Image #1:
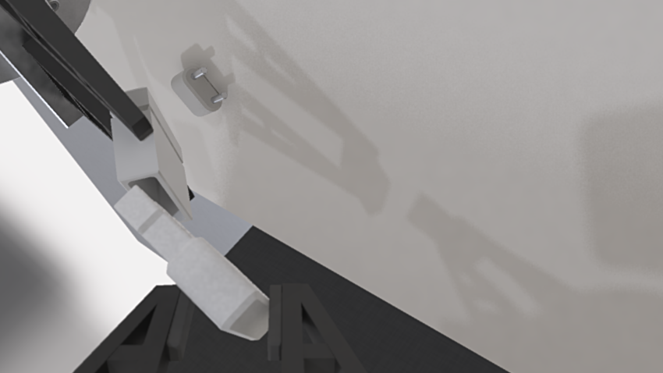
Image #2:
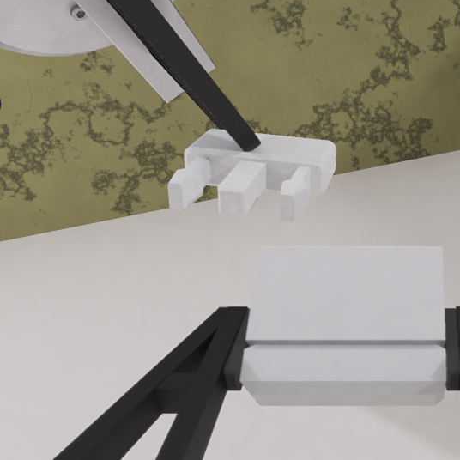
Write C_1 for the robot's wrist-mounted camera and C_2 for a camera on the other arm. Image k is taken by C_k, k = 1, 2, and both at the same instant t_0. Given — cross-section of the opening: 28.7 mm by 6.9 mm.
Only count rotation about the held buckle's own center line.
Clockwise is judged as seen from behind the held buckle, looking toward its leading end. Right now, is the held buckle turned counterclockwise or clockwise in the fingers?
counterclockwise
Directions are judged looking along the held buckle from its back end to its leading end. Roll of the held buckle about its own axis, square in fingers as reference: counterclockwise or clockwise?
counterclockwise
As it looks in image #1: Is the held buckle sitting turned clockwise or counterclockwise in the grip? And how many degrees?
counterclockwise, 10°
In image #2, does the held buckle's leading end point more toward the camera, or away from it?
toward
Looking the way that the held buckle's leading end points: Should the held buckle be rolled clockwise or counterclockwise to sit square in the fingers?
clockwise
